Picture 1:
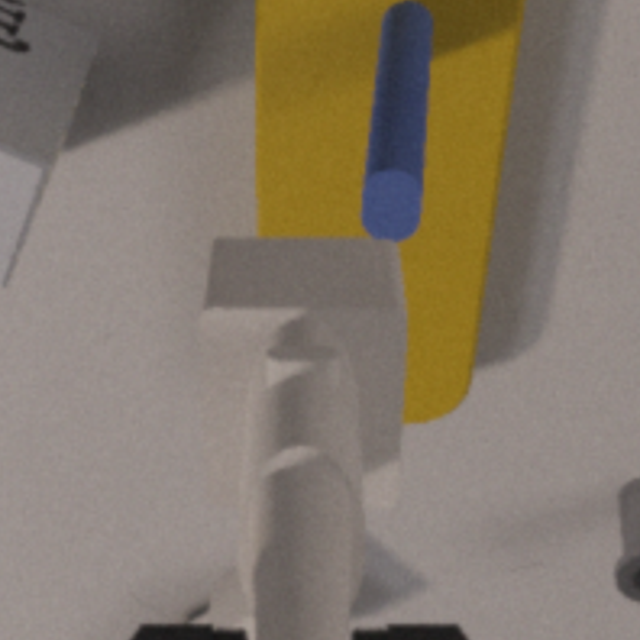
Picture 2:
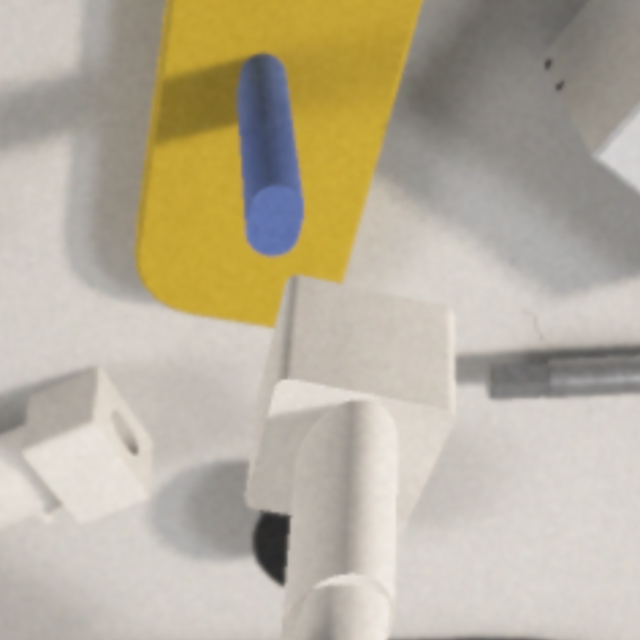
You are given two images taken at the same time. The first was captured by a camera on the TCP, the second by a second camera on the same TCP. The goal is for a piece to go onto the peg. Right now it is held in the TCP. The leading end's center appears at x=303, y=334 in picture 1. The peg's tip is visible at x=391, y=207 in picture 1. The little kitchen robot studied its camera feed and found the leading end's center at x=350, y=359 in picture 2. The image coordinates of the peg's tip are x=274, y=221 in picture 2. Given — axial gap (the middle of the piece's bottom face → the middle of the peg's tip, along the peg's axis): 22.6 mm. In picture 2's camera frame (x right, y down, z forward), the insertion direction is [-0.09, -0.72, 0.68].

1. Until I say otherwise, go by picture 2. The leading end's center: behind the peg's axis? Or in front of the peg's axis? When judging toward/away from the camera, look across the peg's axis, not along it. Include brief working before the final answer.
Picture 2: leading end at x=350, y=359, peg at x=274, y=221
Picture 1: leading end at x=303, y=334, peg at x=391, y=207
Let g be the gap along the axis, d the offset away from picture 2's camera, and s the offset to the right in picture 2
s ≈ 6.0 mm
In picture 2 it looks 13.6 mm out along the axis: 0.48 g + 0.88 d - 0.04 s = 13.6
In picture 1 it looks 11.6 mm out along the axis: 0.56 g - 0.78 d + 0.29 s = 11.6
Solving: g = 22.5 mm, d = 3.5 mm
Final answer: behind
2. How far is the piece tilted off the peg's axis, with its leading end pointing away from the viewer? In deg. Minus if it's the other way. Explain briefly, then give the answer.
If it were straight, the piece would be seen about 35° from end-on
It's seen about 45° from end-on
Its back end leans 45 - 35 = 10° away from the viewer, so its leading end points toward the viewer
Final answer: -10
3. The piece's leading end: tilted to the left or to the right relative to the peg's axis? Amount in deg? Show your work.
Leading end at x=350, y=359
30 mm back along its center line: x=337, y=611
If it were straight, that would be at x=385, y=572
The difference has a component of 51.9 px to the left
At about 11.96 px/mm, that's 51.9 / 11.96 = 4.3 mm
Its back end leans asin(4.3 / 30) = 8° that way, so its leading end points to the right
Final answer: right, 8°
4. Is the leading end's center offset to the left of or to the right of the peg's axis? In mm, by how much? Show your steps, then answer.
Leading end at x=350, y=359, peg at x=274, y=221
Gap along the axis ≈ 22.6 mm
Pushed straight on, it lands at x=331, y=242
Its miss has a component of 53.0 px to the right
Scale that way ≈ 8.89 px/mm
Offset = 53.0 / 8.89 = 6.0 mm
Final answer: right, 6.0 mm
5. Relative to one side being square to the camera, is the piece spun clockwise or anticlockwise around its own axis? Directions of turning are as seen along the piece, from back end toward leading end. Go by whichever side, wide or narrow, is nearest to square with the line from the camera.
clockwise
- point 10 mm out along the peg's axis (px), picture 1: x=386, y=266
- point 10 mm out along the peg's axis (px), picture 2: x=279, y=269
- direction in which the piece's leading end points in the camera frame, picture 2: [0.04, -0.83, 0.56]
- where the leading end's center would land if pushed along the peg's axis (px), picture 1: x=324, y=191
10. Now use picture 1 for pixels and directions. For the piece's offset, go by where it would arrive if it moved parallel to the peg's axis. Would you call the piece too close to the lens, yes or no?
Yes
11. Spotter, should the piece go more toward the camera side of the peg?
No
